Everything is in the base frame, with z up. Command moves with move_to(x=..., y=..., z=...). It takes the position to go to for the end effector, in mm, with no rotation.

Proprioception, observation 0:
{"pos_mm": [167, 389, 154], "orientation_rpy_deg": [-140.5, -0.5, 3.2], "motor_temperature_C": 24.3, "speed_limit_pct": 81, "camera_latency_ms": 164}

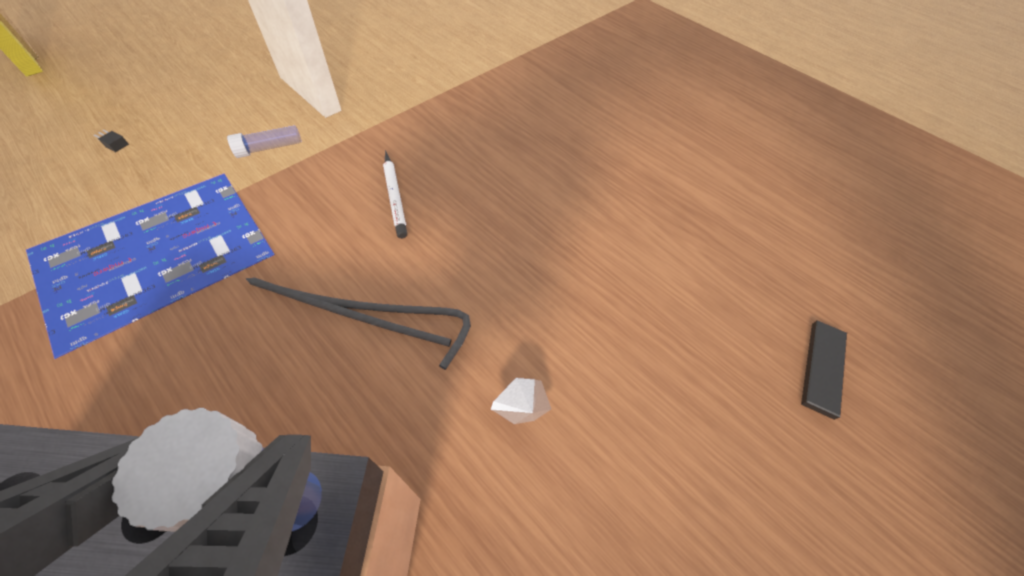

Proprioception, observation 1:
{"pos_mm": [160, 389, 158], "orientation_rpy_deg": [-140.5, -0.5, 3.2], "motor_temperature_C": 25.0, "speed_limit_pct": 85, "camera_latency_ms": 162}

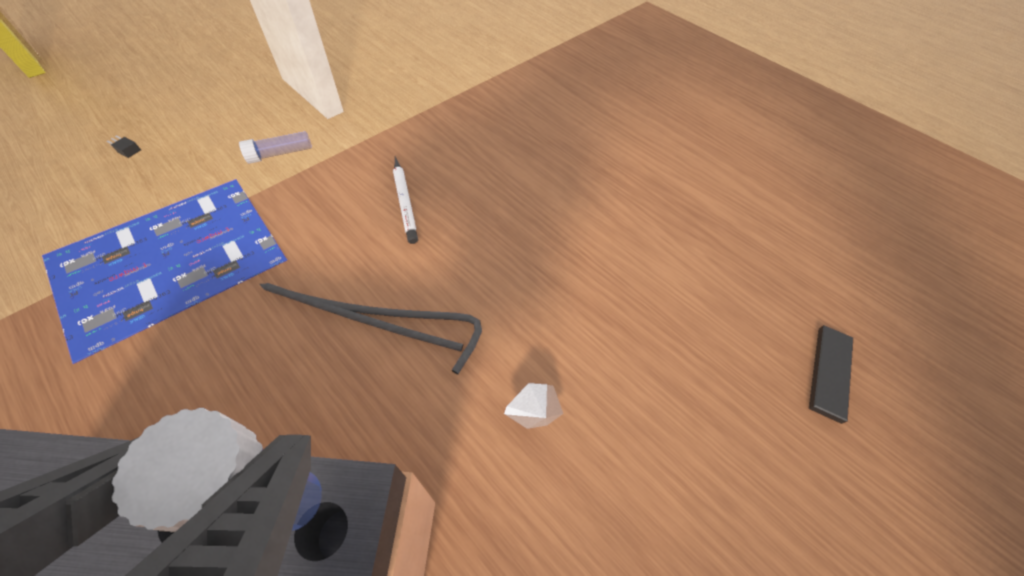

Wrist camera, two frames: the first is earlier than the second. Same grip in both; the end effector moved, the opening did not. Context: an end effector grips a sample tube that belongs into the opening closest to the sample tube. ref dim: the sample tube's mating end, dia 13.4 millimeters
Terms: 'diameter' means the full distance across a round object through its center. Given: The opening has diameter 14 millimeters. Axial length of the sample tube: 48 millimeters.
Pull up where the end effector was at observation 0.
[167, 389, 154]

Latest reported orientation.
[-140.5, -0.5, 3.2]

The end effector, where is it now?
[160, 389, 158]
